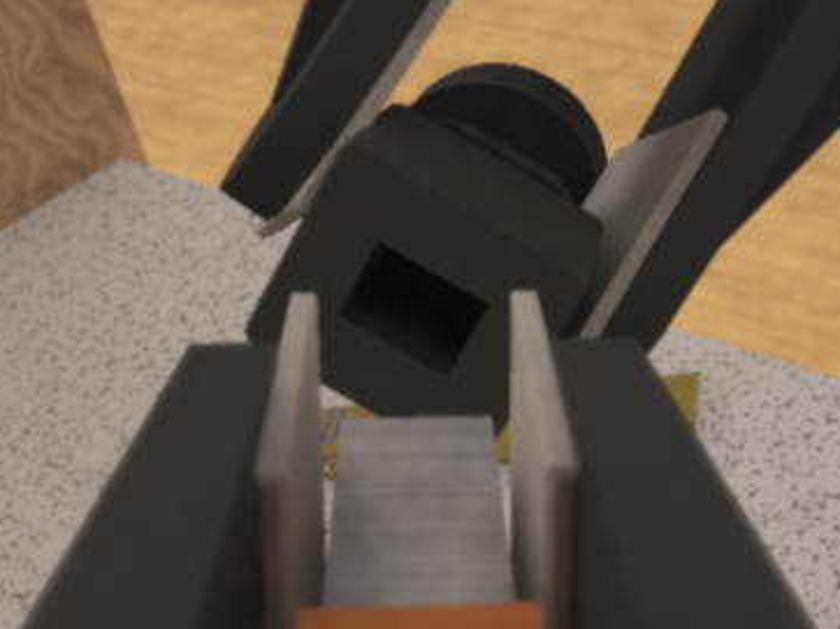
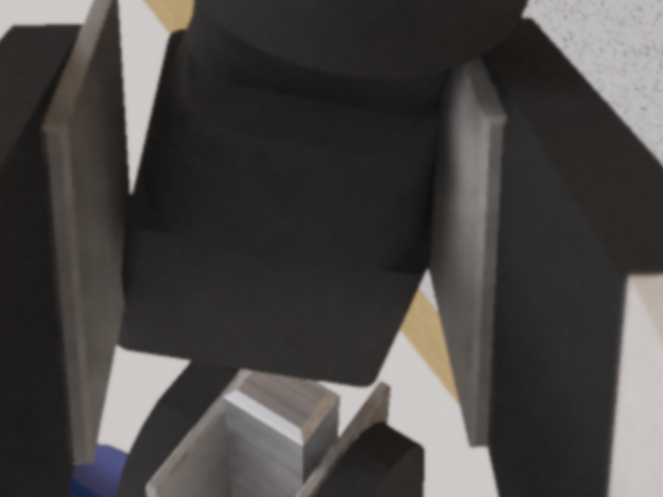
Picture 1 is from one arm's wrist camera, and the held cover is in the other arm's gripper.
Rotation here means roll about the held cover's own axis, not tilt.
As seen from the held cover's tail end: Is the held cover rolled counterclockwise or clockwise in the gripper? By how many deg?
clockwise, 7.6°

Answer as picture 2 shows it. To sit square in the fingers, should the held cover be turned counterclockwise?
yes
